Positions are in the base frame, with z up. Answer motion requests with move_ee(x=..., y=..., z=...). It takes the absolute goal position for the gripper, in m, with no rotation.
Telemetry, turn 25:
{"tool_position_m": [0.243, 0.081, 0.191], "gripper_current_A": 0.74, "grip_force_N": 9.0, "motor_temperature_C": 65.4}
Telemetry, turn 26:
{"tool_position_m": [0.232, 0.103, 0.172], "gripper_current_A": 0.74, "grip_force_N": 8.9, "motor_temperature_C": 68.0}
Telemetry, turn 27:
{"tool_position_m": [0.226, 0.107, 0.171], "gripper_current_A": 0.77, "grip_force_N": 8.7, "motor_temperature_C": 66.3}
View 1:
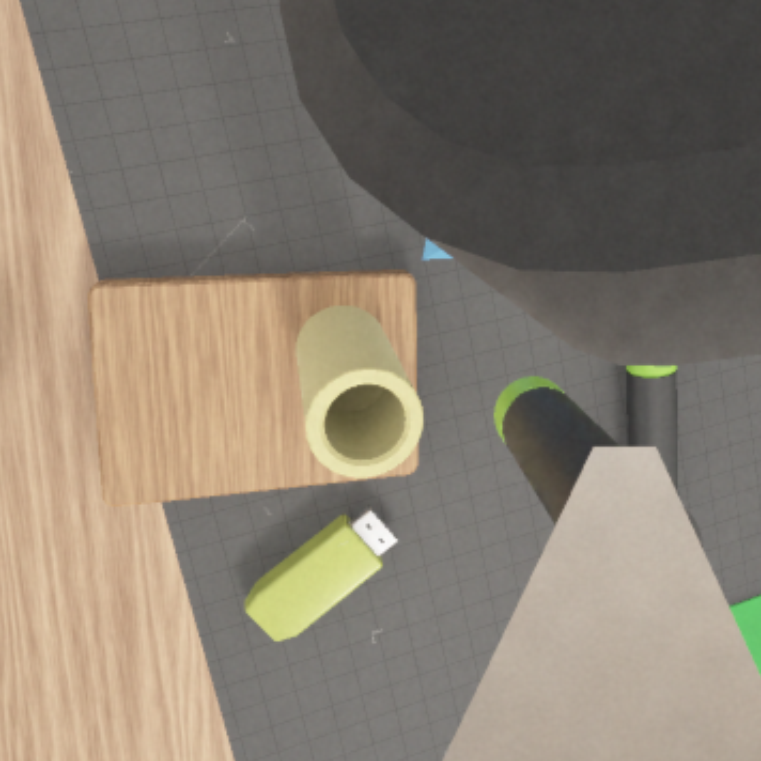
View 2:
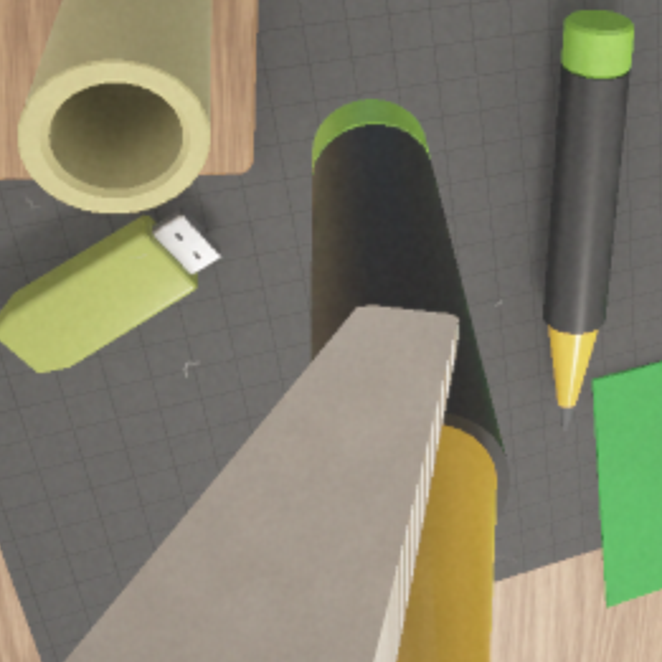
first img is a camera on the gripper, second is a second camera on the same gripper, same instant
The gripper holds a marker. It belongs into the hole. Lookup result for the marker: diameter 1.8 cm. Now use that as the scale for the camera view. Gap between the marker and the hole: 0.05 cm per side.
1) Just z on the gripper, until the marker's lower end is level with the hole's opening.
move_ee(x=0.226, y=0.107, z=0.161)
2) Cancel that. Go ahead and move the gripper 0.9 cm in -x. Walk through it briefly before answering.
Now at [0.226, 0.107, 0.171]
Move by [-0.009, 0.000, 0.000]
x: 0.226 - 0.009 = 0.217
y: 0.107 + 0.000 = 0.107
z: 0.171 + 0.000 = 0.171
Final answer: move_ee(x=0.217, y=0.107, z=0.171)
